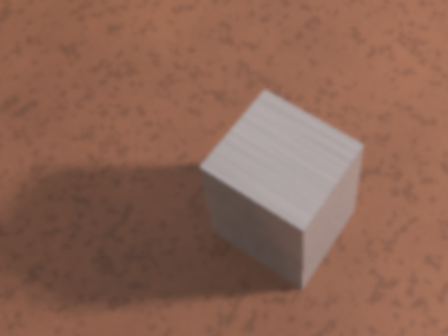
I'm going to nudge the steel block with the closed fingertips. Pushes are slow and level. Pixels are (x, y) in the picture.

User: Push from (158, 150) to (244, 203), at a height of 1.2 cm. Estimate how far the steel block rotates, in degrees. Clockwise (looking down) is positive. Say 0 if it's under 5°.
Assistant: -29
